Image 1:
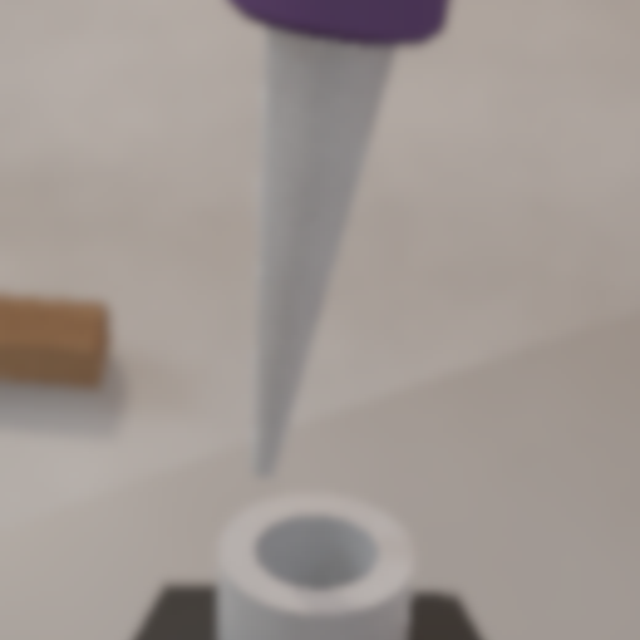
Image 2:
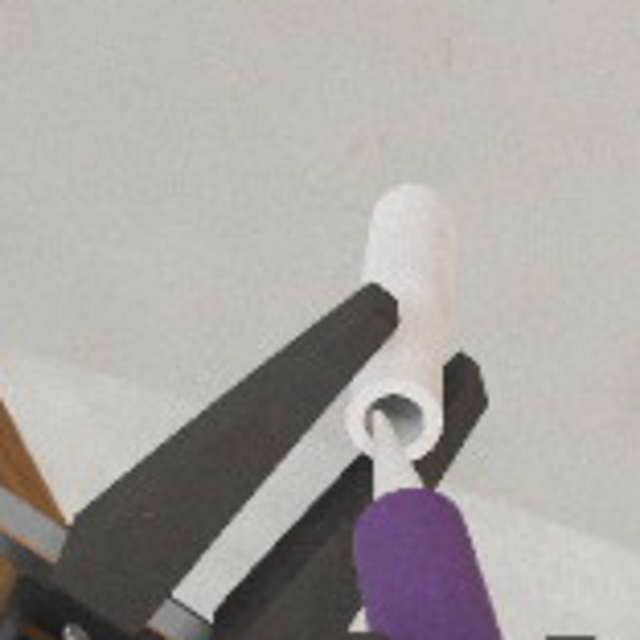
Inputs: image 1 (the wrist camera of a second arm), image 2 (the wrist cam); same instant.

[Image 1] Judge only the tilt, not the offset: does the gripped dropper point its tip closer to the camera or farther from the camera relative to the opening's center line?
closer
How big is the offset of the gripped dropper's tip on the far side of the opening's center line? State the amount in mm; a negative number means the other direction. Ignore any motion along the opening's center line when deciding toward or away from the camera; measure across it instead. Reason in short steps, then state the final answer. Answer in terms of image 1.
Image 1: tip at (263, 472), opening at (316, 550)
Image 2: tip at (378, 415), opening at (394, 421)
Let g be the gap along the axis, d the offset away from image 1's camera, and s the offset to the right in image 1
s ≈ -4.4 mm
In image 1 it looks 5.9 mm out along the axis: 0.8 g + 0.61 d + 0.01 s = 5.9
In image 2 it looks -0.7 mm out along the axis: 0.46 g - 0.71 d + 0.53 s = -0.7
Solving: g = 6.1 mm, d = 1.7 mm
Final answer: 1.7
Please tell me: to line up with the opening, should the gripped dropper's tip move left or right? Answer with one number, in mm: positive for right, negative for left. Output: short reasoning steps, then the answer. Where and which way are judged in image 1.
Tip at (263, 472), opening at (316, 550)
Gap along the axis ≈ 6.2 mm
Pushed straight in, it lands at (261, 535)
Its miss has a component of 55.3 px left
Scale that way ≈ 12.52 px/mm
Offset = 55.3 / 12.52 = 4.4 mm
Final answer: 4.4
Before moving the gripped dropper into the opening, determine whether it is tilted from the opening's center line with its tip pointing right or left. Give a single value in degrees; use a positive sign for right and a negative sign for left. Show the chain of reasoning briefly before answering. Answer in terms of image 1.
Tip at (263, 472)
30 mm back along its center line: (321, 99)
If it were straight, that would be at (270, 110)
The difference has a component of 50.0 px right
At about 14.63 px/mm, that's 50.0 / 14.63 = 3.4 mm
Its back end leans asin(3.4 / 30) = 7° that way, so its tip points left
Final answer: -7
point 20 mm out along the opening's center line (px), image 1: (327, 330)
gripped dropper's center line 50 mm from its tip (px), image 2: (424, 594)
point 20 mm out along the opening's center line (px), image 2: (388, 483)
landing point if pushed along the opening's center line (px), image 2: (380, 398)
